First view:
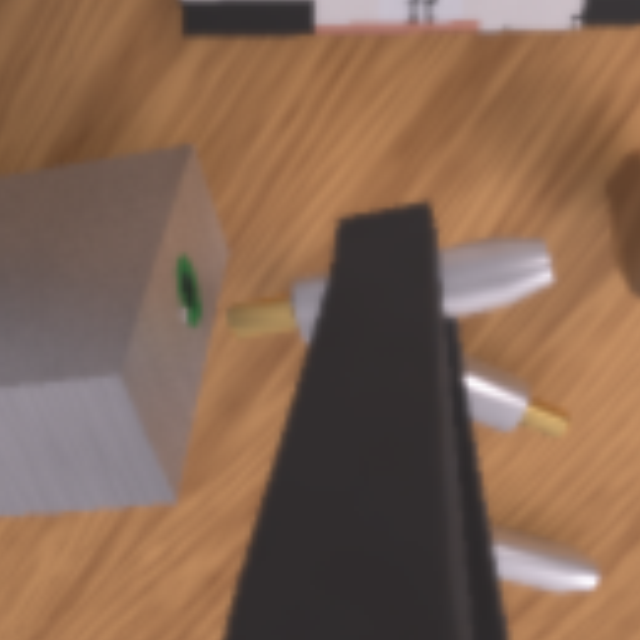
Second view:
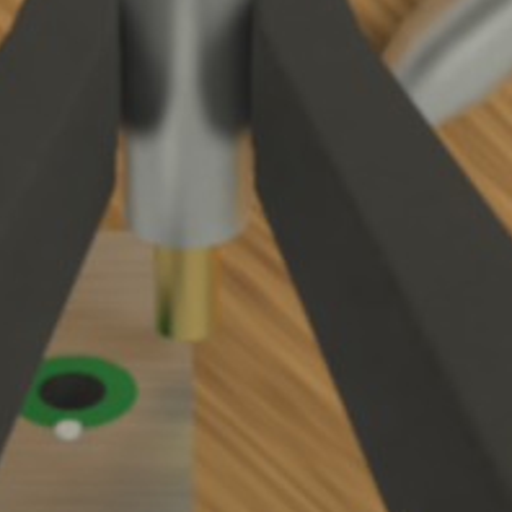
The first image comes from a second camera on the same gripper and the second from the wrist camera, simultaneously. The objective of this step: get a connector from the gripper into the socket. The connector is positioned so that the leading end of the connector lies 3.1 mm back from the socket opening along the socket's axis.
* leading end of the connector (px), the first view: [230, 322]
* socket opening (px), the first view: [188, 291]
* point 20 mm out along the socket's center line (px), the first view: [323, 268]
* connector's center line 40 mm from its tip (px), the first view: [494, 272]
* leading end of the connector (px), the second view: [185, 331]
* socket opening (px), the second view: [72, 391]
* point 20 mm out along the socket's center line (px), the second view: [68, 176]
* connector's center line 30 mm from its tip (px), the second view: [185, 1]
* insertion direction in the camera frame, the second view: [0.01, 0.92, 0.39]
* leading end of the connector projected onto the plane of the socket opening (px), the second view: [185, 363]
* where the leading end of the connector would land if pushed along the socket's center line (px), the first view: [211, 325]
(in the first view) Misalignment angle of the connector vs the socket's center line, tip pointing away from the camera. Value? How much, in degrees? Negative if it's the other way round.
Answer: -0.2
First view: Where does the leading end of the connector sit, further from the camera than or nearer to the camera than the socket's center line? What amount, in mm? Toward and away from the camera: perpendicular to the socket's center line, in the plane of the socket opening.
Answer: further, 9 mm
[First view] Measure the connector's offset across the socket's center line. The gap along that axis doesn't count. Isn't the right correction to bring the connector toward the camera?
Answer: Yes
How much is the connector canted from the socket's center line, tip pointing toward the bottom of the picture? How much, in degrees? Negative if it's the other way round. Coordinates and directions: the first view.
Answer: 0.7
